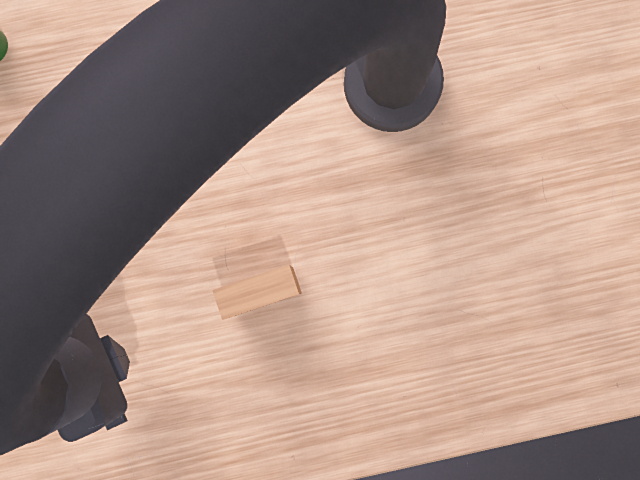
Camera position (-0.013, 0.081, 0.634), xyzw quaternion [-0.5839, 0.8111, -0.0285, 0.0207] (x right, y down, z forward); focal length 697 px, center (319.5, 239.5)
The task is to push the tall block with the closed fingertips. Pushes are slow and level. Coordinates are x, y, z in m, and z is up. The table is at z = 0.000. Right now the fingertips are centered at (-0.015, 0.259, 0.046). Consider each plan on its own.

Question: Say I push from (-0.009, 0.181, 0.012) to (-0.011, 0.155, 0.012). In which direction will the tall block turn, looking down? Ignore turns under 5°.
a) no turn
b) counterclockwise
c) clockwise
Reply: b

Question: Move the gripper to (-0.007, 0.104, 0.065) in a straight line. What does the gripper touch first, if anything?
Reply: The tall block

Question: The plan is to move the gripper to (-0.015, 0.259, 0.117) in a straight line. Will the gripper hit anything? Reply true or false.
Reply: false

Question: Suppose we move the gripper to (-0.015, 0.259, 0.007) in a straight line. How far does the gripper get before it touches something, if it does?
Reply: All the way

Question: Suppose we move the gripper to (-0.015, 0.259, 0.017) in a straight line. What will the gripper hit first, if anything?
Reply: Nothing
